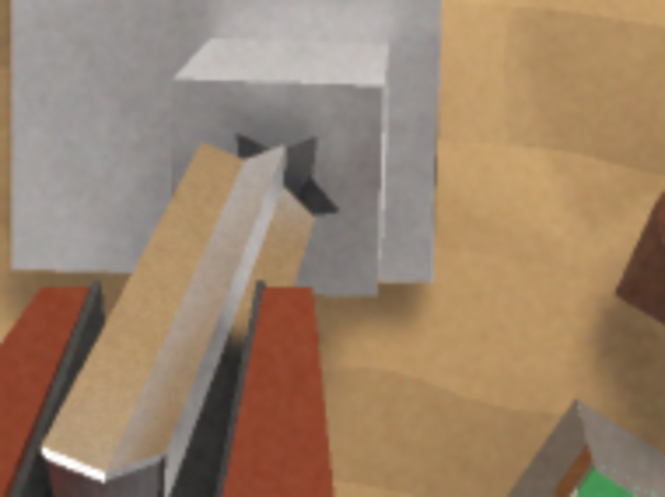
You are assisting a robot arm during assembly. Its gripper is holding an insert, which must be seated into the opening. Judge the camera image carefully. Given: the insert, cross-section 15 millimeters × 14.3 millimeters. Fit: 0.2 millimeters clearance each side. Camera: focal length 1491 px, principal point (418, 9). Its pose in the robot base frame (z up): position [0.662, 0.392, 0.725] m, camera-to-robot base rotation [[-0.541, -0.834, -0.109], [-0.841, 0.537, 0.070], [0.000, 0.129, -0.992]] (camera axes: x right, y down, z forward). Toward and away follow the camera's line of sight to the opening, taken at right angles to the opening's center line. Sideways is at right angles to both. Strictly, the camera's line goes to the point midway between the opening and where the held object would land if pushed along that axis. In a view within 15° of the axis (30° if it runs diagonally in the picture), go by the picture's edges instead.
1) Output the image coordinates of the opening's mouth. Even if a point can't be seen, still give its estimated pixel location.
(275, 188)

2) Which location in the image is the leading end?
(247, 195)

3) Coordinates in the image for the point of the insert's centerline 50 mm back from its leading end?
(132, 468)

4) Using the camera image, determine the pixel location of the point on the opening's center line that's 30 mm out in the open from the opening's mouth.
(247, 264)

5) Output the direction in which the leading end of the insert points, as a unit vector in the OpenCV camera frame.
[0.07, -0.31, 0.95]

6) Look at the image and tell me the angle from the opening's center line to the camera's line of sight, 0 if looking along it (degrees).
15°

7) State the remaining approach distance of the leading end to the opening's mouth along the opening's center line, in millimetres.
12.9 mm

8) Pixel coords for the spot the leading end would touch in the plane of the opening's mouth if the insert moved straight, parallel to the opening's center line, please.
(259, 167)

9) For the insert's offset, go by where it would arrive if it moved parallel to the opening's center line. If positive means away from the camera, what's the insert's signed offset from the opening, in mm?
-1.6 mm

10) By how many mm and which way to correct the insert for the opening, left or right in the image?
2.8 mm right

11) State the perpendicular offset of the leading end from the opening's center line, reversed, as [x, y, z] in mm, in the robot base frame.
[-3.2, -0.2, 0.0]

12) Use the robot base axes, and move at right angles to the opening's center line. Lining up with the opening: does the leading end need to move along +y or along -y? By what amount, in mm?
-y, 0.2 mm

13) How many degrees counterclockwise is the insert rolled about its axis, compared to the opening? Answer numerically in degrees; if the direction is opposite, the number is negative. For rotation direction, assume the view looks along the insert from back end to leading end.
2

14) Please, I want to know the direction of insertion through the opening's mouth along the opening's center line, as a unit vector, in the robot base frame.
[0.00, 0.00, -1.00]

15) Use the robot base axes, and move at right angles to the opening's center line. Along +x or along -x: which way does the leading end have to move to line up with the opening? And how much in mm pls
-x, 3.2 mm

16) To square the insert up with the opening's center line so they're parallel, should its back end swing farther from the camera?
No

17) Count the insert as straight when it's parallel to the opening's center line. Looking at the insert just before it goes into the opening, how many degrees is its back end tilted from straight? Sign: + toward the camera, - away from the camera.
-11°

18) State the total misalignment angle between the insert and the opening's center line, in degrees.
11°
